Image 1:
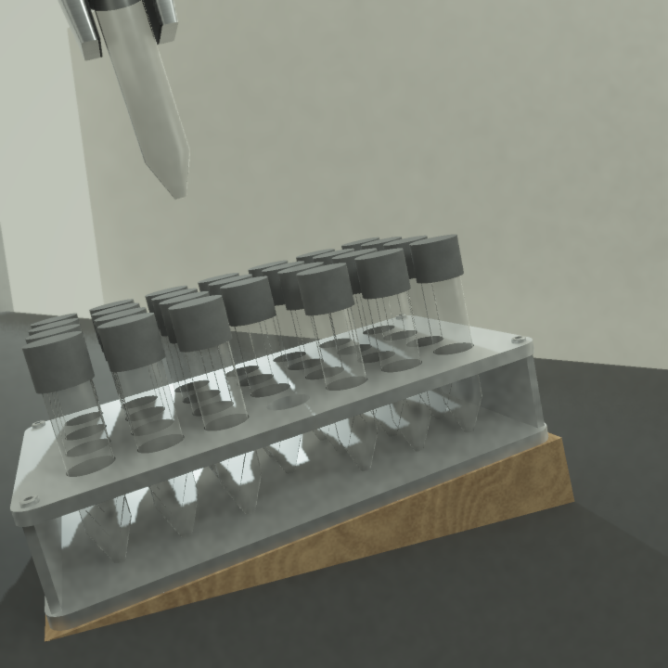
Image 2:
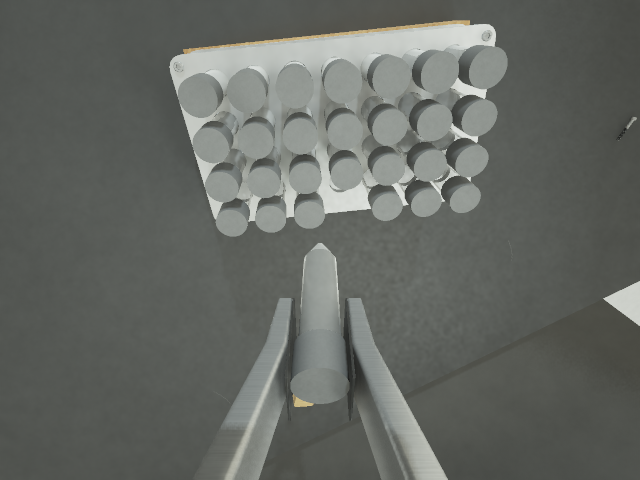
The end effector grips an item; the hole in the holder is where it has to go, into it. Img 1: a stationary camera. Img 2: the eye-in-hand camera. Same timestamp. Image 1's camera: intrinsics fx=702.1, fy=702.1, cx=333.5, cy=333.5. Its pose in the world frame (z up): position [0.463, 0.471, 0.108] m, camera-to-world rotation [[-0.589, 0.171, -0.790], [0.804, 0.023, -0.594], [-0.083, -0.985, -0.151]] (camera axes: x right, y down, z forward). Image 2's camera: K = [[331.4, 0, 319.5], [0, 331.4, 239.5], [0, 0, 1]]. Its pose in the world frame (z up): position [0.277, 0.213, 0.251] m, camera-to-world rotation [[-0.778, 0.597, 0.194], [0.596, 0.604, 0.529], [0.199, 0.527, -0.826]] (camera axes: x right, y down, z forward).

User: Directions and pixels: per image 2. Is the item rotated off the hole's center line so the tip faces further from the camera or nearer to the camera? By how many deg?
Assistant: Further, 1 degree

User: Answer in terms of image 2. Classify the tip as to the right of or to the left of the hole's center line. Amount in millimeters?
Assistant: Left, 18 mm

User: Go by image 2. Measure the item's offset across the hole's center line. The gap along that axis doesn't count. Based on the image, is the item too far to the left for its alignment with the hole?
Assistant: Yes

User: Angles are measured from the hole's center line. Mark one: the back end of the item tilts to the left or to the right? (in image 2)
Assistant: left

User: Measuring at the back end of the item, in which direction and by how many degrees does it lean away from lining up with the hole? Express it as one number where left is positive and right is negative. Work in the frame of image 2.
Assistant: +3°

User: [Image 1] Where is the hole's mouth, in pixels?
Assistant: [288, 402]

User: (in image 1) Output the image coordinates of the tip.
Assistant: [180, 198]

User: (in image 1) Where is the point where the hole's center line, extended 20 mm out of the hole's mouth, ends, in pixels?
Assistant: [274, 346]

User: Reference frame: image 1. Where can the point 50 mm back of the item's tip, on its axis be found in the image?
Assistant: [128, 35]

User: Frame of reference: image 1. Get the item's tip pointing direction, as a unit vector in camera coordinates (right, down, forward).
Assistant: [0.27, 0.94, 0.20]

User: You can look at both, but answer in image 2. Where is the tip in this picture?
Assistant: [320, 246]

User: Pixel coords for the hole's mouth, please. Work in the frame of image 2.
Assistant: [340, 182]

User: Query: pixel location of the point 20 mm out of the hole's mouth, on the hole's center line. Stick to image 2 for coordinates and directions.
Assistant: [344, 195]

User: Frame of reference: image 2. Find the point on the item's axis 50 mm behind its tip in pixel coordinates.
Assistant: [320, 324]

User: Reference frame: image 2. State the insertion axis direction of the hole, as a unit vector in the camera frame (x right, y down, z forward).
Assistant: [-0.06, -0.55, 0.83]

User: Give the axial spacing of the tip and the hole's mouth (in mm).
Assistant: 74 mm

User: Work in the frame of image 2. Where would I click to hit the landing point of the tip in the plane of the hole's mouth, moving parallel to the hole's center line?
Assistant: [313, 183]

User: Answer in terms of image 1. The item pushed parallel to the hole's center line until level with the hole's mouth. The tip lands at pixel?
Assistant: [237, 417]

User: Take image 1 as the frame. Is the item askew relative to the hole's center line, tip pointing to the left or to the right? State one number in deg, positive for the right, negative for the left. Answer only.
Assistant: +3

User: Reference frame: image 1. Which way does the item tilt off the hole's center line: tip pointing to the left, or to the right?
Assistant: Right
